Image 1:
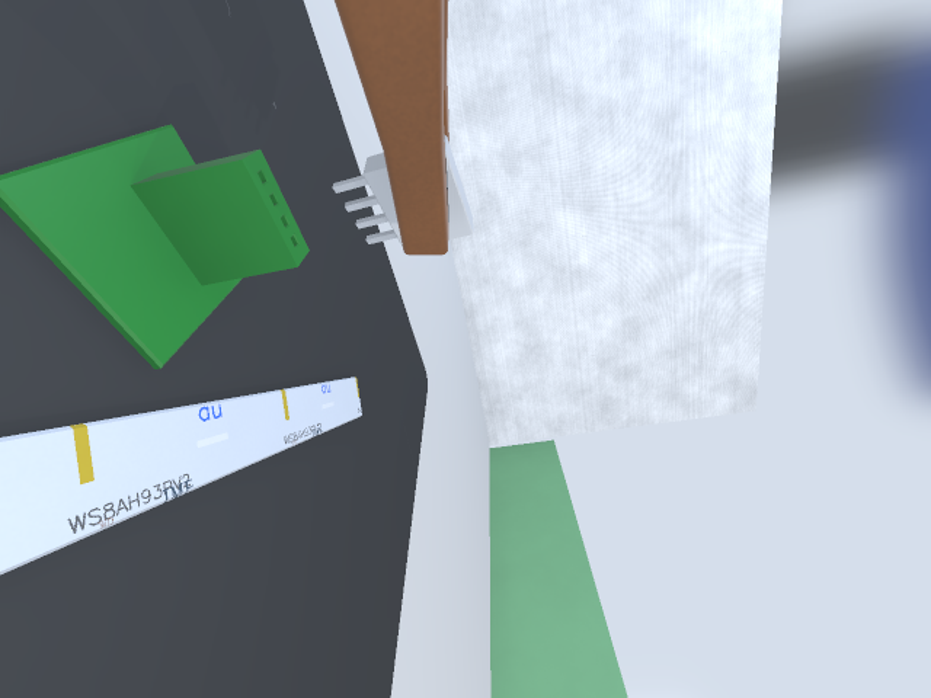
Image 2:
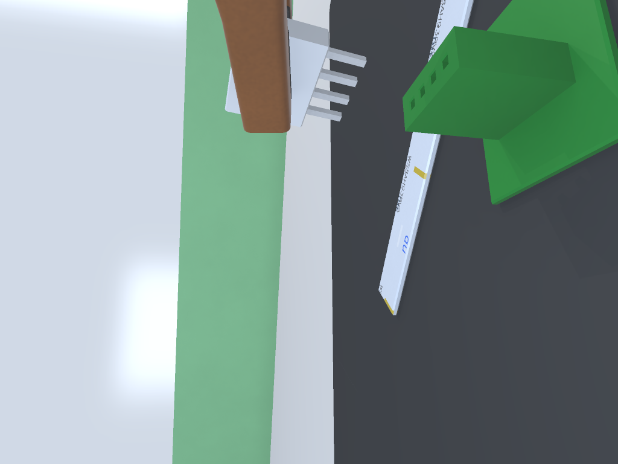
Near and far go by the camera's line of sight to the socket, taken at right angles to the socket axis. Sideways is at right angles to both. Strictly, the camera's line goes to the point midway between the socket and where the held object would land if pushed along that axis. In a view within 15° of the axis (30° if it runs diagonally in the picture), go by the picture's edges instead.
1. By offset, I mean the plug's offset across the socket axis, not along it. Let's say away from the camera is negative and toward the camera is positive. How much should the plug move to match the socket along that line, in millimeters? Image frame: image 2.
+3.5 mm
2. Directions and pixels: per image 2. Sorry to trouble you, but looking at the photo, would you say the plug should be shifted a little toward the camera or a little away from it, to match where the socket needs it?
toward
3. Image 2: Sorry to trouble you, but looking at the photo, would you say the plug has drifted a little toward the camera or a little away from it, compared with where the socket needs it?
away
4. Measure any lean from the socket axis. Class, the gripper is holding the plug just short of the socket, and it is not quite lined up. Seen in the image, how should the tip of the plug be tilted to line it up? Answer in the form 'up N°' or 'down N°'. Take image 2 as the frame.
up 6.7°
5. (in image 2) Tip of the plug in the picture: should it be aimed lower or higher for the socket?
higher
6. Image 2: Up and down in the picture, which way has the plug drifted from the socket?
Down
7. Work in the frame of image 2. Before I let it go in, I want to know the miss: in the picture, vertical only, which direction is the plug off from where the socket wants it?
Down
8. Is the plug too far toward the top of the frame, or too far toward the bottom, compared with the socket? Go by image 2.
Too far toward the bottom
